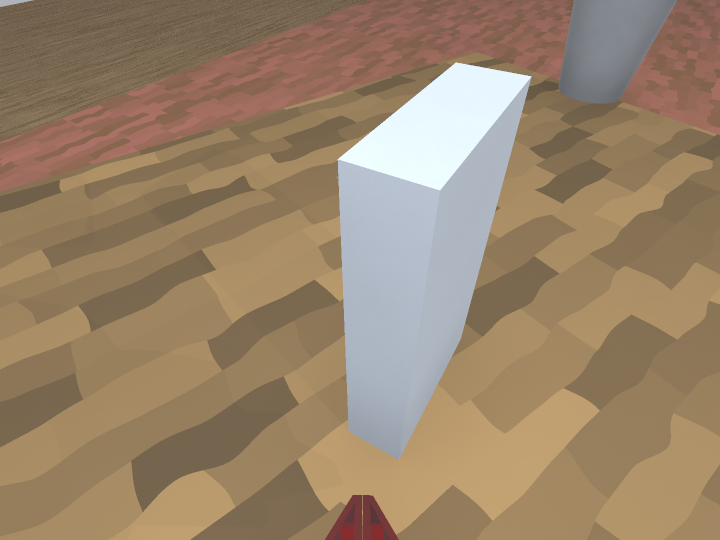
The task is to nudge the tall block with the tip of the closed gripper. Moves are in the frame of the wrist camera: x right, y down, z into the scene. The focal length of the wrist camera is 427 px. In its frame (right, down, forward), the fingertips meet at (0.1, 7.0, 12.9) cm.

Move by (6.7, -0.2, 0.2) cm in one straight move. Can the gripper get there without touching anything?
Yes.
